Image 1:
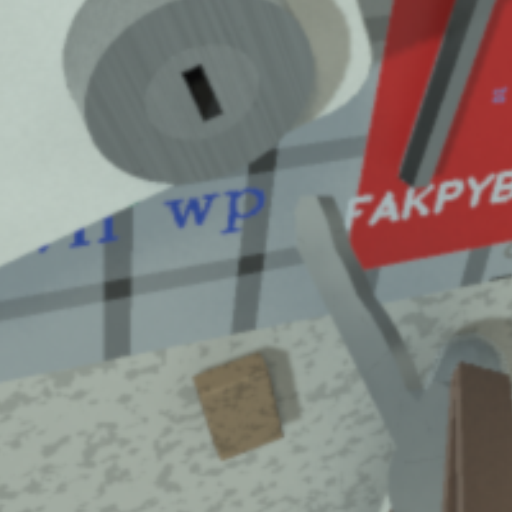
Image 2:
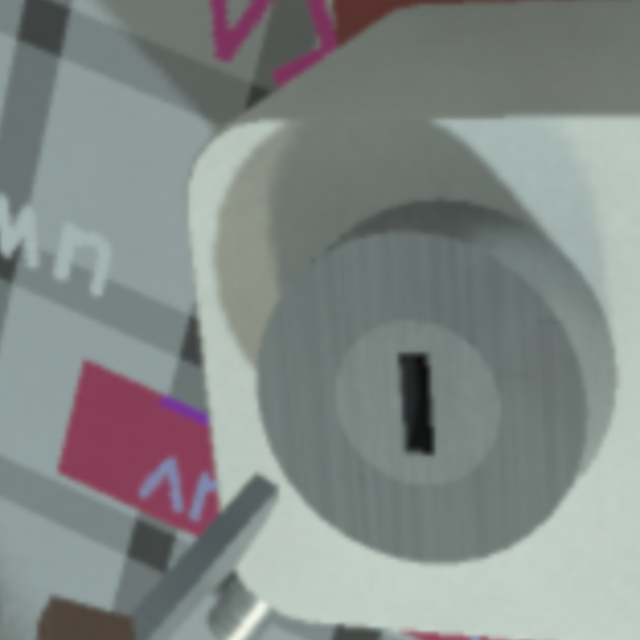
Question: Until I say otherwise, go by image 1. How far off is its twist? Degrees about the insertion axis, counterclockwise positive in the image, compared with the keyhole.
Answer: -32

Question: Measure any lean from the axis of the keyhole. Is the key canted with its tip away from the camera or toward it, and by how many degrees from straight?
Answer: Tip away from the camera, 2°

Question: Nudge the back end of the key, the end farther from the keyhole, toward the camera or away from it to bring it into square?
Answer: Away from it

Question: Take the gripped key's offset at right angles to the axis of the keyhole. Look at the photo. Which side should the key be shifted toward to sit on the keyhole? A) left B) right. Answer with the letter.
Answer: A
